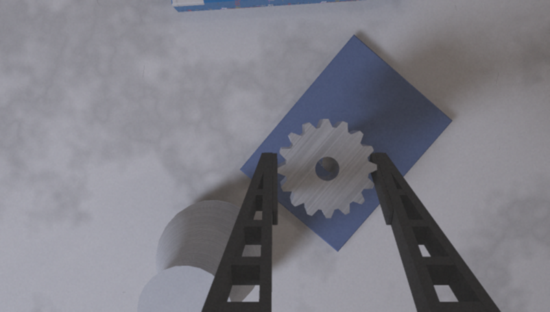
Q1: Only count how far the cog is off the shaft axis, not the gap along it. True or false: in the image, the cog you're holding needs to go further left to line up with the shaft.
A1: False
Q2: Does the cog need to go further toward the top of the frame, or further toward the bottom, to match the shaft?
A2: Further toward the top
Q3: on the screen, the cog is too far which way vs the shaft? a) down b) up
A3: a
